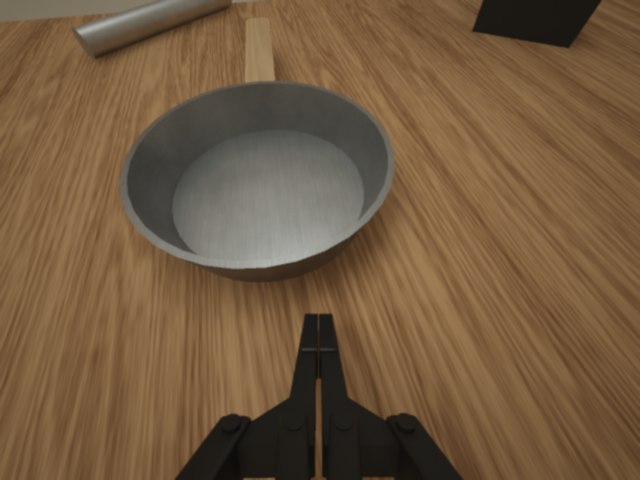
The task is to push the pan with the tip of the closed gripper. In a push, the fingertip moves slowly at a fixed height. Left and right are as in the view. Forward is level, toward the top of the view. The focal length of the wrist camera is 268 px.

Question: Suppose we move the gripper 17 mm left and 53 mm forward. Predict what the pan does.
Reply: It slides along with almost no turn.

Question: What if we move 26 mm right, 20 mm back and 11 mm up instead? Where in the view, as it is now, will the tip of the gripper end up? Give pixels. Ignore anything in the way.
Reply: [387, 371]

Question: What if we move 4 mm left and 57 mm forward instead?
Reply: [312, 222]

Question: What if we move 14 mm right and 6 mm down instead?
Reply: [349, 329]
